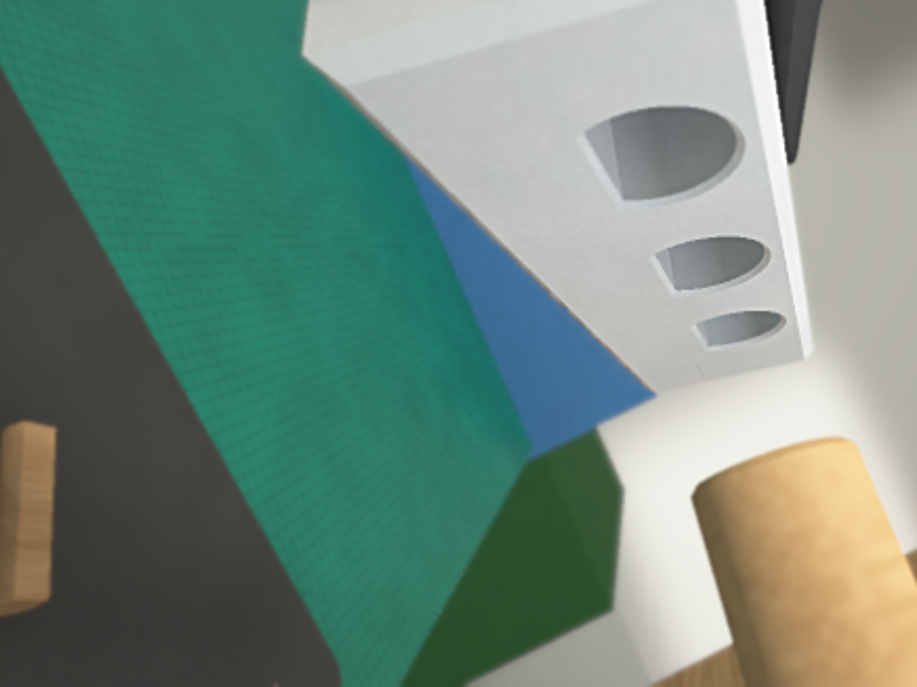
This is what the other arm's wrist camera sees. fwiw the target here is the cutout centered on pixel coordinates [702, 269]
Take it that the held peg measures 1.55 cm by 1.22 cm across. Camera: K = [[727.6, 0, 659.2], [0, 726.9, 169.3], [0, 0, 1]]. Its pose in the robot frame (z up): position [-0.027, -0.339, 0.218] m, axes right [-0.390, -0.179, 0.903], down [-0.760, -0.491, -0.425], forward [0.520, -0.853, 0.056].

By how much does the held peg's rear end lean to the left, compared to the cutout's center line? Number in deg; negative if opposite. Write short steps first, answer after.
Tip at [767, 466]
10 mm back along its center line: [813, 596]
If it were straight, that would be at [797, 601]
The difference has a component of 17.0 px to the right
At about 12.83 px/mm, that's 17.0 / 12.83 = 1.3 mm
Its rear end leans asin(1.3 / 10) = 7° that way, so its tip points to the left
=> -7
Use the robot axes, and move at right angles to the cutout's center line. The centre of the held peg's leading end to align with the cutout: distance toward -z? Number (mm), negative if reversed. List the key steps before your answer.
Move to the right ≈ -2.3 mm, along [-0.25, -0.04, 0.97]
Move away from the viewer ≈ 16.6 mm, along [0.01, -1.00, -0.04]
z: -2.3 × 0.97 + 16.6 × -0.04 = -2.9 mm
=> 2.9
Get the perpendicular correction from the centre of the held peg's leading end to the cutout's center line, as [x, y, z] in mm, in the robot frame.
[0.7, -16.5, -2.8]
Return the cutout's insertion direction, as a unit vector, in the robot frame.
[0.97, 0.00, 0.25]
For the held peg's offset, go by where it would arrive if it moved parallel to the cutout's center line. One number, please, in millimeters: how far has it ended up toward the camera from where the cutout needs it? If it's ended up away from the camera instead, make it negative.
+16.6 mm
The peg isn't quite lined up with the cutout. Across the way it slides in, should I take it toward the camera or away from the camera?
away
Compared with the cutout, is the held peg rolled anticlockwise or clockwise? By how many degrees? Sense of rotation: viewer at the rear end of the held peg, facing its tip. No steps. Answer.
Anticlockwise, 23 degrees
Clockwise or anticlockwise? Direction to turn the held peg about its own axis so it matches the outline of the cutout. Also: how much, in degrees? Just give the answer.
Clockwise, 23 degrees
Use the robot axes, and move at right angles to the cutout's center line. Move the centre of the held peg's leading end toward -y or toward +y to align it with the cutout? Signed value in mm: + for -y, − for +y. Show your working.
Move to the right ≈ -2.3 mm, along [-0.25, -0.04, 0.97]
Move away from the viewer ≈ 16.6 mm, along [0.01, -1.00, -0.04]
y: -2.3 × -0.04 + 16.6 × -1.0 = -16.5 mm
=> 16.5
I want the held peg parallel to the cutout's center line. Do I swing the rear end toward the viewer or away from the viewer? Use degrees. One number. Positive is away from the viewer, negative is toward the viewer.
1
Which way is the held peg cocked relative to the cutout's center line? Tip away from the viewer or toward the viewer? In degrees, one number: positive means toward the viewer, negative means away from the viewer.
-1
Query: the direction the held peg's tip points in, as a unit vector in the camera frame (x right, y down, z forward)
[-0.28, -0.80, 0.53]
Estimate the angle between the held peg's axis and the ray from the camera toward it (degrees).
82 degrees
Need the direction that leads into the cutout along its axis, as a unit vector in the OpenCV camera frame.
[-0.16, -0.84, 0.52]
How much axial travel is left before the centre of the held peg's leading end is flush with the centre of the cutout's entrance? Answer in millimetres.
26.0 mm
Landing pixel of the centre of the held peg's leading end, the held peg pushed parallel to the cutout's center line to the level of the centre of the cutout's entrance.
[709, 203]
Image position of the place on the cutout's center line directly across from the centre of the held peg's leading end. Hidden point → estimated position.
[748, 494]
